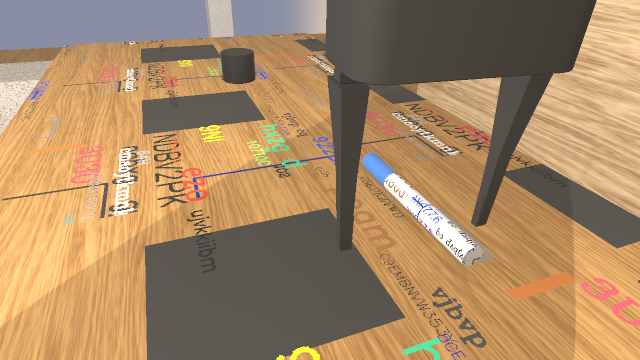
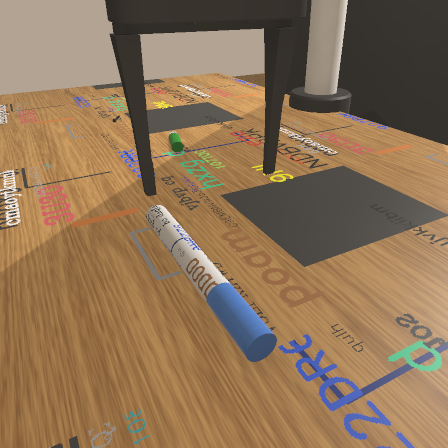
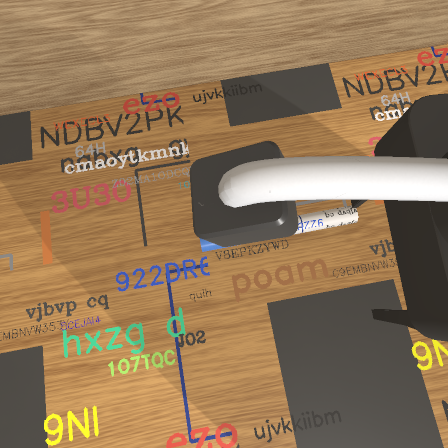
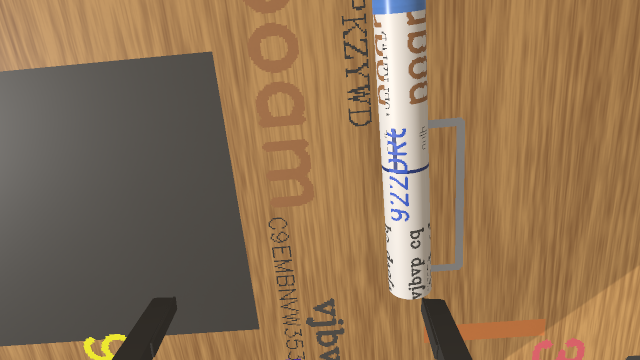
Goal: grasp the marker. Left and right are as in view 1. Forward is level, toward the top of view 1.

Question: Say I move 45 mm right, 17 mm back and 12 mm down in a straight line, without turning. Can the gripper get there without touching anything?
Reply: Yes
